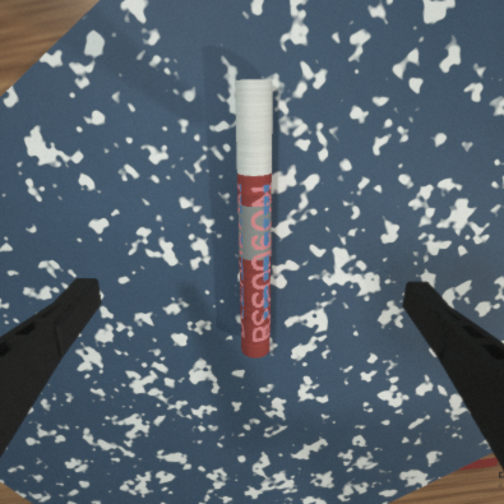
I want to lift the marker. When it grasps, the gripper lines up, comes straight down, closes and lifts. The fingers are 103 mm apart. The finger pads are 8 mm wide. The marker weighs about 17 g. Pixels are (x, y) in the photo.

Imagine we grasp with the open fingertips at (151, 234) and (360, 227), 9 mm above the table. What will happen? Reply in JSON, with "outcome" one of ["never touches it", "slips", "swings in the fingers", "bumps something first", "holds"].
{"outcome": "holds"}
